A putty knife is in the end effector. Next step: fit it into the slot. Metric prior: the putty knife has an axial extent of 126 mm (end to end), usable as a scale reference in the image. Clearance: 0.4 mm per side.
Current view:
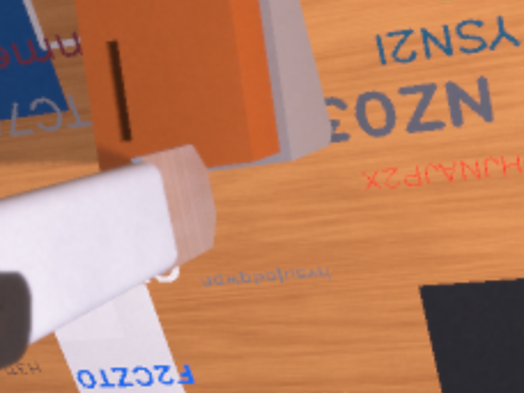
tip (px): (209,191)
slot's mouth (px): (118,91)
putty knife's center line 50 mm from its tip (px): (123,225)
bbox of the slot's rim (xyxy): [105, 39, 132, 142]
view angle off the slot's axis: 20°
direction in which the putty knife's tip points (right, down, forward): [0.39, -0.10, 0.91]
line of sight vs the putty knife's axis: 17°
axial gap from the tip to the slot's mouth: 7 mm
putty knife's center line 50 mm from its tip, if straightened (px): (123,226)
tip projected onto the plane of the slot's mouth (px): (218,188)
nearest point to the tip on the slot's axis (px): (107,92)
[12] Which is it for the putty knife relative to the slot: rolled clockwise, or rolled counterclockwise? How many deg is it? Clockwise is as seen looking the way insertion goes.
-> counterclockwise, 4°
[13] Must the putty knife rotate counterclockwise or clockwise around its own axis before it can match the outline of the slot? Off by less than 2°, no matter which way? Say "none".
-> clockwise
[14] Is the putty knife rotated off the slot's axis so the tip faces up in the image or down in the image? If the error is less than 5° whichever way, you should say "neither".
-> neither
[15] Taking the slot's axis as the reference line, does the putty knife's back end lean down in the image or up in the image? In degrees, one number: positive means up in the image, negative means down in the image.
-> 0
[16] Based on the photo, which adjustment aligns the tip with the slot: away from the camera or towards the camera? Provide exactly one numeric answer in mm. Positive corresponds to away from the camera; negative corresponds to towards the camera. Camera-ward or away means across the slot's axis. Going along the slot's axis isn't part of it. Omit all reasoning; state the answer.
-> +16
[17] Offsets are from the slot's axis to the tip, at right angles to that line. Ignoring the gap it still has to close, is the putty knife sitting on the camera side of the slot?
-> Yes
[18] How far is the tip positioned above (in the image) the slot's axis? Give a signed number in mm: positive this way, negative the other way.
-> -24
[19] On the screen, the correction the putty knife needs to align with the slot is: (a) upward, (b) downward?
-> (a) upward
